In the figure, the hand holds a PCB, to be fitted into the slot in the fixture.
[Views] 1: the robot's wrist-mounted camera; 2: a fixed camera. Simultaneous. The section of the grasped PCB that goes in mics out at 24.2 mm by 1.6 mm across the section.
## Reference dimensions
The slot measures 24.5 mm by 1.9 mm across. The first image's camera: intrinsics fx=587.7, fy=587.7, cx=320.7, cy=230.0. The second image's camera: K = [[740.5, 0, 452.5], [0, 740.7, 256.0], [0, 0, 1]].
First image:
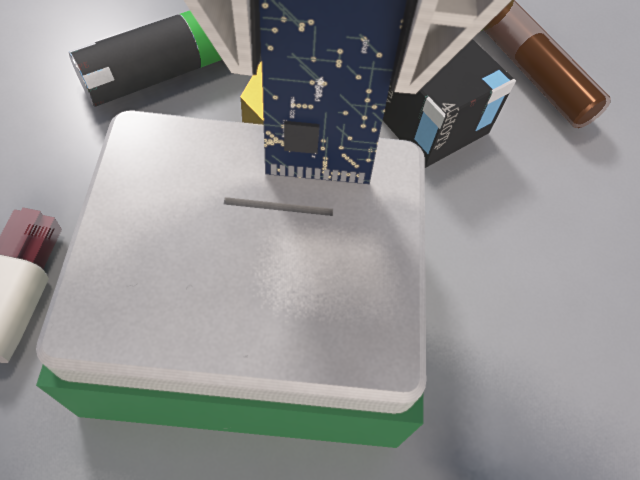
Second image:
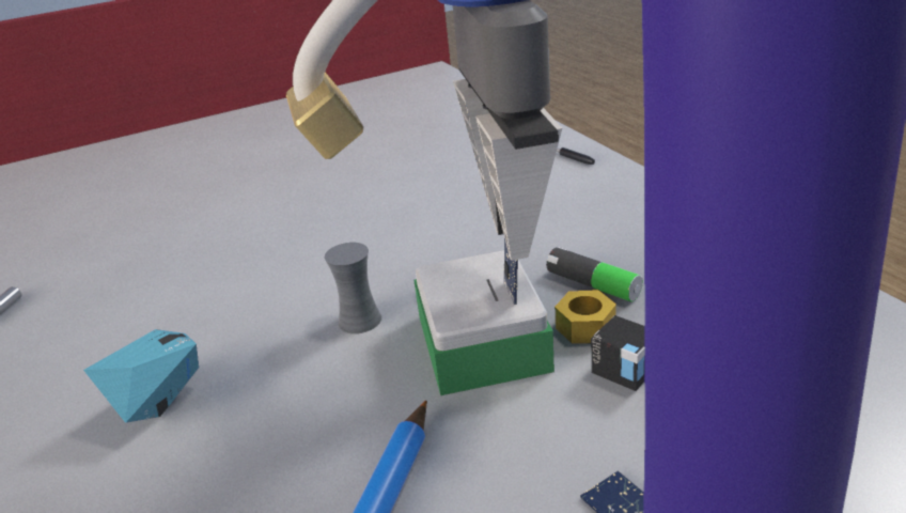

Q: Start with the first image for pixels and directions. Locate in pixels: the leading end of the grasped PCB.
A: (317, 177)
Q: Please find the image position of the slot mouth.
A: (278, 206)
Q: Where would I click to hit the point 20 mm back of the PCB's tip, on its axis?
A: (322, 114)
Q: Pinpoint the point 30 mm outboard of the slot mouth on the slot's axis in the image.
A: (280, 119)
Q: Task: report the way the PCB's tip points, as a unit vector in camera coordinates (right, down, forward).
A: [-0.06, 0.56, 0.82]
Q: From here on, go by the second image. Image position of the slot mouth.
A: (492, 289)
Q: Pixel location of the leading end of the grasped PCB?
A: (510, 293)
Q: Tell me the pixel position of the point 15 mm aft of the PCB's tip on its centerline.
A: (510, 271)
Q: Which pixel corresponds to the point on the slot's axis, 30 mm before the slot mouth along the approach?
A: (488, 245)
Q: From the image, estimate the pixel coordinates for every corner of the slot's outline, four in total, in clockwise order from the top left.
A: (485, 279), (489, 278), (499, 300), (495, 301)
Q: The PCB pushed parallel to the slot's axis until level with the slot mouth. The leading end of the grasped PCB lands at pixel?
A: (510, 294)
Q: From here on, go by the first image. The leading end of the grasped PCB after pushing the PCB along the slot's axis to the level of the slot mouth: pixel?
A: (317, 178)
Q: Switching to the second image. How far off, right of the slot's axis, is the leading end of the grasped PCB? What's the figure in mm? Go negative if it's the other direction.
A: 10
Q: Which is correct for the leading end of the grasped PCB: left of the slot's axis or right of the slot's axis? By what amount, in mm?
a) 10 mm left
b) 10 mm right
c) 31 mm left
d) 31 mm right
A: b
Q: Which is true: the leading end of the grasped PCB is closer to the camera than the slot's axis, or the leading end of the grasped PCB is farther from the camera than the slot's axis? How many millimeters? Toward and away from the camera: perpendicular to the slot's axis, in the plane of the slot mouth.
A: 6 mm closer
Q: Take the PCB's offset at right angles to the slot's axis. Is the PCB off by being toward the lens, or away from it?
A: Toward the lens, 6 mm.
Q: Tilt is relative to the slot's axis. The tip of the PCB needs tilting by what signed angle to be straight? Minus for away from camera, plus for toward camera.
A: -2°
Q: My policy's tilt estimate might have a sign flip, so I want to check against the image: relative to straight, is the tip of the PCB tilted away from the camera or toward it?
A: The tip is tilted toward the camera.
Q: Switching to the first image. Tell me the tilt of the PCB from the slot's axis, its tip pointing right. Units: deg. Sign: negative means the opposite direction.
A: 1
